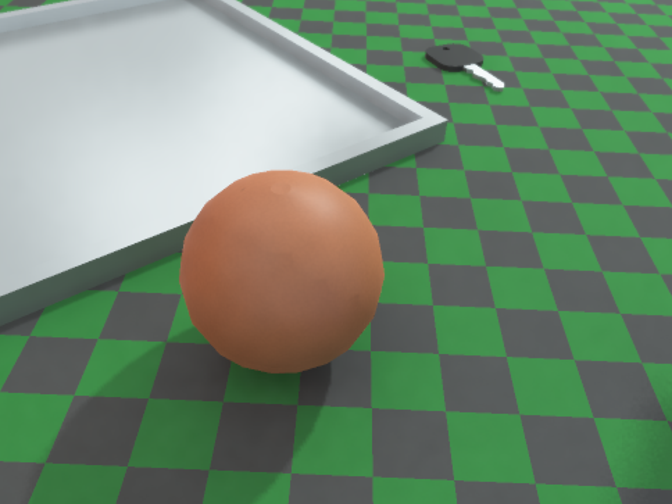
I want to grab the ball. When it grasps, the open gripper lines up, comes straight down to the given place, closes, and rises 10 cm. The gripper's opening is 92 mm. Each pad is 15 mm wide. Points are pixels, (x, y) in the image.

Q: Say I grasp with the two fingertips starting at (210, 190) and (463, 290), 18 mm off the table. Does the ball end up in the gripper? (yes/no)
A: no
